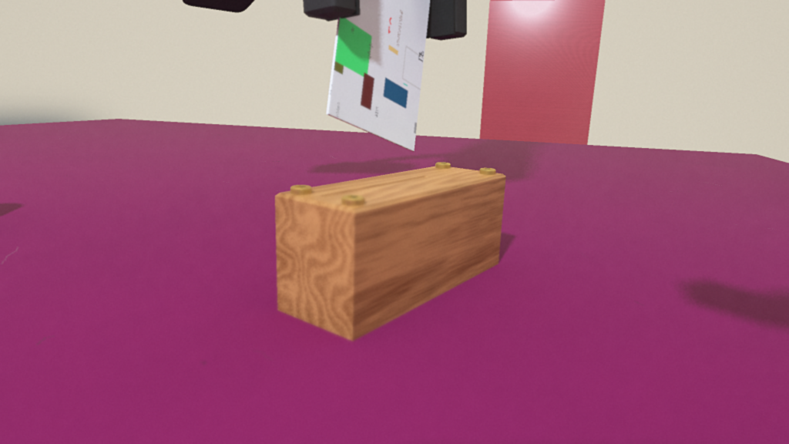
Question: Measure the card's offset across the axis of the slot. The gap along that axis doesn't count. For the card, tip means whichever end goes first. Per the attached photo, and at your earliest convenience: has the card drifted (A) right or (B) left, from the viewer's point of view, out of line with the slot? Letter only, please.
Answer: B
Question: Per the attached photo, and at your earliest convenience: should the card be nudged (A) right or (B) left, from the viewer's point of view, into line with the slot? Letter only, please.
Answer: A
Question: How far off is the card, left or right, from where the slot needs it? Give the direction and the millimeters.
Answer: 2.7 mm left
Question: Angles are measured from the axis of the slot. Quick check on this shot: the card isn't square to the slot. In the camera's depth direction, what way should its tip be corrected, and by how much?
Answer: Away from the camera, 18.9°
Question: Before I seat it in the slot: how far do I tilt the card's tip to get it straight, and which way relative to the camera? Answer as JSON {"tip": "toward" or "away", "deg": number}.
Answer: {"tip": "away", "deg": 18.9}
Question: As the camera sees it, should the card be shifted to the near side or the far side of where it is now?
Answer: the near side
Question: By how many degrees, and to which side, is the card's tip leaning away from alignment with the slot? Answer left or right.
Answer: 4.9 degrees, left
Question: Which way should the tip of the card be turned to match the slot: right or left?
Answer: Right
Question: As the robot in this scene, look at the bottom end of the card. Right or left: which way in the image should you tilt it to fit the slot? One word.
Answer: right
